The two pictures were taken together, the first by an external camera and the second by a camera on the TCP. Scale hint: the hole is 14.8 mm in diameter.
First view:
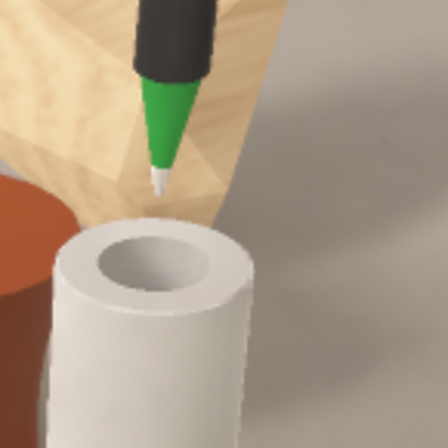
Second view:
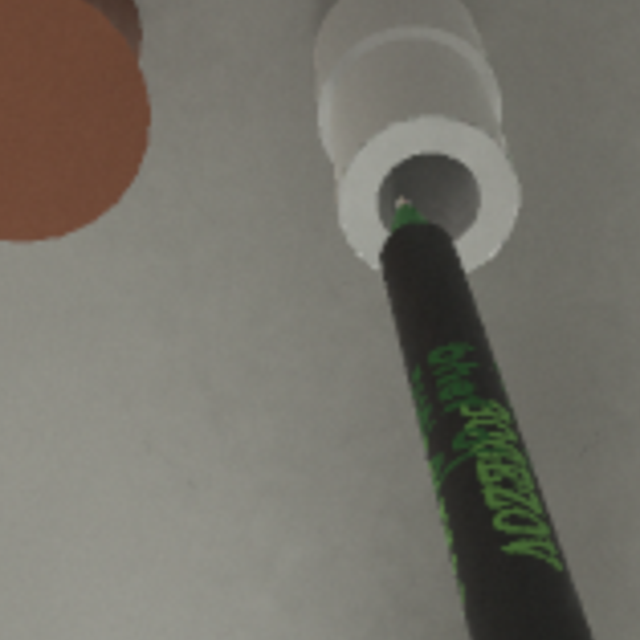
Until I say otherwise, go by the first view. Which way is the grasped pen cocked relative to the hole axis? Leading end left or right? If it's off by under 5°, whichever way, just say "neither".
neither

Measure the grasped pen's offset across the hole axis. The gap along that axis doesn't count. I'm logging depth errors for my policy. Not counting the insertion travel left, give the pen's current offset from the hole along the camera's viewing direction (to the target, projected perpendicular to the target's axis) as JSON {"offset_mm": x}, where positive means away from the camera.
{"offset_mm": 5.4}

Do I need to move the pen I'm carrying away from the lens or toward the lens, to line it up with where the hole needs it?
I need to move it toward the lens.

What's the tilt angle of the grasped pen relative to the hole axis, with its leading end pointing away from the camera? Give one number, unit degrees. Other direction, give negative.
2

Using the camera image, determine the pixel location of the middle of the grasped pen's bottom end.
x=158, y=194

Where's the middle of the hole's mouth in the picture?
x=154, y=263

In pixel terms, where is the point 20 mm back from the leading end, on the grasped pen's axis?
x=172, y=58

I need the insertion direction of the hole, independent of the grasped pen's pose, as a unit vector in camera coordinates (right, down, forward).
[0.05, 0.81, 0.58]

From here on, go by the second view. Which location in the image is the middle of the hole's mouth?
x=428, y=201

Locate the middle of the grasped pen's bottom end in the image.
x=401, y=201

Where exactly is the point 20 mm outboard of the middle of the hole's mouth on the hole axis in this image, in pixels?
x=441, y=259

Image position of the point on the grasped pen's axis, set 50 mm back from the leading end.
x=452, y=373

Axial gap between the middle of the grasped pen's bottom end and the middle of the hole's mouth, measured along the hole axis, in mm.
7.4 mm

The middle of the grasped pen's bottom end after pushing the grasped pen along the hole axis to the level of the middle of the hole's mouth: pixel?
x=398, y=181

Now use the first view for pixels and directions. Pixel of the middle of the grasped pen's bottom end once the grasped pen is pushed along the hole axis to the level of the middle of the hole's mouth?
x=155, y=243

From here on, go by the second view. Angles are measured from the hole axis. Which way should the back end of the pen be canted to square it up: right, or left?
It should be canted left.

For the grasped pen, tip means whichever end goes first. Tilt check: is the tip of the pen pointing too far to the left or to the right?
left
